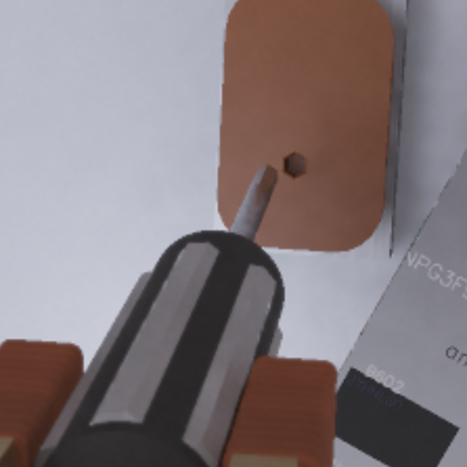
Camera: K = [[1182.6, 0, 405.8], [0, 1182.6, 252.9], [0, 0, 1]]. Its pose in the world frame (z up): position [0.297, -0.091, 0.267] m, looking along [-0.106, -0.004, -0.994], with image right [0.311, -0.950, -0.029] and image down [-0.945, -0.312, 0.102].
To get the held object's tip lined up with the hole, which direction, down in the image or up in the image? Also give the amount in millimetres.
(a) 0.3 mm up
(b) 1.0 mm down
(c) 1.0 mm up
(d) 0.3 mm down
c
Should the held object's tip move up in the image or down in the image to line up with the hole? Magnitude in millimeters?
Up, 1.0 mm
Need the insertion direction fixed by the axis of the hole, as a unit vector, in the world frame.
[0.00, 0.00, -1.00]
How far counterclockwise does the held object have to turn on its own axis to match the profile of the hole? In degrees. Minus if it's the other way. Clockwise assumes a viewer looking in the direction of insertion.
0.0
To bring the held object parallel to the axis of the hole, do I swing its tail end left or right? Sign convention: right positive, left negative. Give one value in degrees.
0.7
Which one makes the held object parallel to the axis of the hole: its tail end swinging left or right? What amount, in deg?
Right, 0.7°
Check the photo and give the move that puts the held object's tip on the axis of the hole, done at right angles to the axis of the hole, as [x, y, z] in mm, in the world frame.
[1.6, -1.7, 0.0]
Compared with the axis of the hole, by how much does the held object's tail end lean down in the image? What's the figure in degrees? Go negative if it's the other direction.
18.2
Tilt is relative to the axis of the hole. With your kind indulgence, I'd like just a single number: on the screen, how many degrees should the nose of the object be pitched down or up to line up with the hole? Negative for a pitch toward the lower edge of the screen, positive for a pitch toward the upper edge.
-18.2°
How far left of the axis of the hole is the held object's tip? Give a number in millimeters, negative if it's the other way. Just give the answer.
2.1
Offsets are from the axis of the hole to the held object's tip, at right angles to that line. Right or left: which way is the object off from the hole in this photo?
It's off to the left.
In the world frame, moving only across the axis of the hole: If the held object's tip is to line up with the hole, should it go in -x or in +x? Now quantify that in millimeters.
+x, 1.6 mm
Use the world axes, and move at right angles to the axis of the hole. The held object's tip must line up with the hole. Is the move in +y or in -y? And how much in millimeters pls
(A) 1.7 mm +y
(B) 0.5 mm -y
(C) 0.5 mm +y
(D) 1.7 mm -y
D
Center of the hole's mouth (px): (294, 165)
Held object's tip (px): (267, 174)
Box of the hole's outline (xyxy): [284, 154, 305, 176]
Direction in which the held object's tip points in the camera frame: [0.04, -0.41, 0.91]
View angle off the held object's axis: 22.1°
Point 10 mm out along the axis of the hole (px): (288, 166)
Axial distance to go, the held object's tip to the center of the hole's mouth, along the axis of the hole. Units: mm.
Unclear from nearly end-on: about 10 to 35 mm. A side view would settle it.
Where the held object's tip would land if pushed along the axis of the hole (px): (284, 170)
